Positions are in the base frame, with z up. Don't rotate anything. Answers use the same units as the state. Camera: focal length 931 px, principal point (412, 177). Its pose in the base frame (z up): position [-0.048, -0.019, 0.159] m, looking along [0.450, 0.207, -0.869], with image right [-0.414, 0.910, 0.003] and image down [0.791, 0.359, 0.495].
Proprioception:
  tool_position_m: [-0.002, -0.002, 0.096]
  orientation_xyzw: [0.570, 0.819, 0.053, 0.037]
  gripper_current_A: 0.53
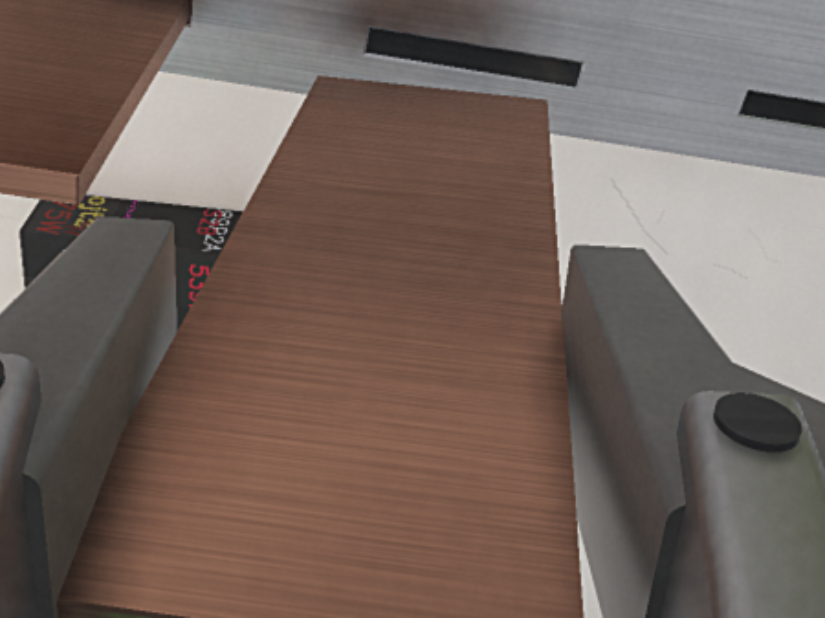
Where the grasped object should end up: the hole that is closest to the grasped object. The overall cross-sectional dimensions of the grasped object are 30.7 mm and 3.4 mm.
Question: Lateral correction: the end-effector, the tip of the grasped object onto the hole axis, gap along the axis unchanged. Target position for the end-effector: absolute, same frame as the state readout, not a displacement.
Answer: [-0.006, 0.004, 0.096]
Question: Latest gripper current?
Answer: 0.53 A
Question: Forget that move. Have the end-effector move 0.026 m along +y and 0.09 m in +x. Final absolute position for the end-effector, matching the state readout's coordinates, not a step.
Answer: [0.088, 0.024, 0.096]
